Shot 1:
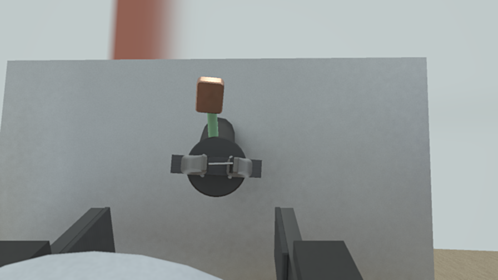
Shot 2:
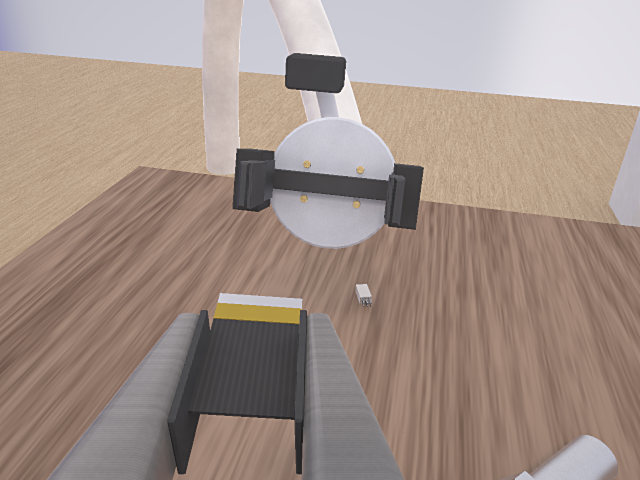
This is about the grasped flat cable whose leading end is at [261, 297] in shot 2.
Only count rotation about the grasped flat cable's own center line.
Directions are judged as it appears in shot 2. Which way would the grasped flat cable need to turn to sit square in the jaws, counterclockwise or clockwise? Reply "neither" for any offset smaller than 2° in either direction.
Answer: counterclockwise

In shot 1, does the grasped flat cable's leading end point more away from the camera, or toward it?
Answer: toward

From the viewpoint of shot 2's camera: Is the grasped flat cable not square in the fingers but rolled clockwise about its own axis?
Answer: yes

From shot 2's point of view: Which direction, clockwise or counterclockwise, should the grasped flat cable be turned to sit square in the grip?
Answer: counterclockwise

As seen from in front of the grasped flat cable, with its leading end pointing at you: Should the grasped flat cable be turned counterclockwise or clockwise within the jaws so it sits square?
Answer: clockwise

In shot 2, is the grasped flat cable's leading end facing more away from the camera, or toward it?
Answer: away
